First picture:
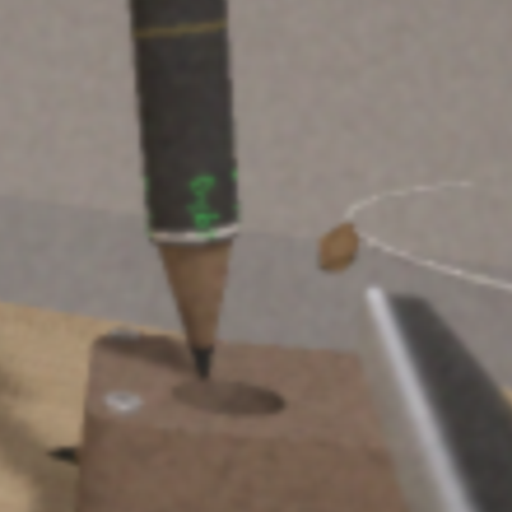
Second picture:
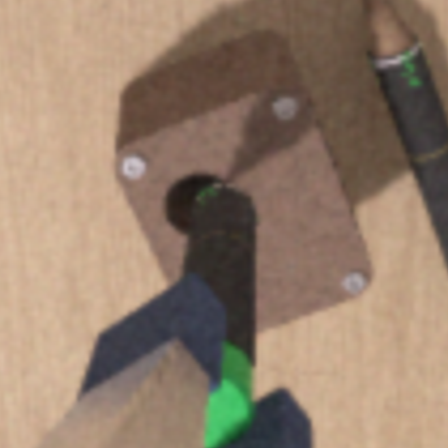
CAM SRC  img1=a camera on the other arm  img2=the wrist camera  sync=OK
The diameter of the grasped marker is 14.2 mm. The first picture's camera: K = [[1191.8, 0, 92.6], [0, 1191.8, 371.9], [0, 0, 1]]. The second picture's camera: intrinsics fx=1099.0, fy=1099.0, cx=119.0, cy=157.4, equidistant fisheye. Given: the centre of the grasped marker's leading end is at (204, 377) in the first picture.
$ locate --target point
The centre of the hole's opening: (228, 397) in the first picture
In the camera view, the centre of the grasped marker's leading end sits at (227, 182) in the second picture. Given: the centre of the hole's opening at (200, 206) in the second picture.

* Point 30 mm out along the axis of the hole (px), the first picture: (252, 201)
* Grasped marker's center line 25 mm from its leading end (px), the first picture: (193, 222)
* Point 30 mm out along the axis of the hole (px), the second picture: (204, 270)
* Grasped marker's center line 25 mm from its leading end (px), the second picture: (224, 218)
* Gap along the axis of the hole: 0.3 mm
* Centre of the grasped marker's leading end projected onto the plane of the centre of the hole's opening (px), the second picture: (227, 182)
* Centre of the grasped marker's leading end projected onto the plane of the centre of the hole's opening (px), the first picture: (203, 379)
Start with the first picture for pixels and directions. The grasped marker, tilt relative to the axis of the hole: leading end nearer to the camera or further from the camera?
Further
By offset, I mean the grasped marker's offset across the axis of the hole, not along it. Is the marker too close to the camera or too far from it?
Too far
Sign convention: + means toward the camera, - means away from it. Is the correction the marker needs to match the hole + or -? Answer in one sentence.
The correction is +.
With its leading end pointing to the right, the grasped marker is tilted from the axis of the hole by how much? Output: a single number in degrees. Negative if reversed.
9.8
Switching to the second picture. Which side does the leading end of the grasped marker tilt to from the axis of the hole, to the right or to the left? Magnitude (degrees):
4.1 degrees right
